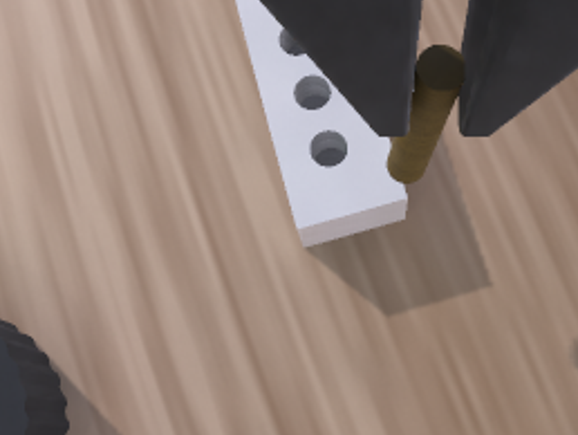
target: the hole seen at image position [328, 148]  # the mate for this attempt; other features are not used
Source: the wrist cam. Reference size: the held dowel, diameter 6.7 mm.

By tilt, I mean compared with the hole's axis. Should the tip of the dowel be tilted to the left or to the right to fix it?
The tip should be tilted to the right.
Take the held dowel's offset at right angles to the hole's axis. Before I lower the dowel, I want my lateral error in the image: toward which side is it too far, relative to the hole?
The right.
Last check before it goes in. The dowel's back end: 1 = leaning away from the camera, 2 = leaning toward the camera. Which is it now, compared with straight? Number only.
1
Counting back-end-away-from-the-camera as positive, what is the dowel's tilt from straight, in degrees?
2 degrees
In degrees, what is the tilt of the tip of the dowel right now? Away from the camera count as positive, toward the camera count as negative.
-2°
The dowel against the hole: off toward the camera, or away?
toward the camera
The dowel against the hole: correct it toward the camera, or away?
away
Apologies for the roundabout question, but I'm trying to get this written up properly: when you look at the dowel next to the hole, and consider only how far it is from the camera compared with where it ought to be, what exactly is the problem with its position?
It's too close to the camera
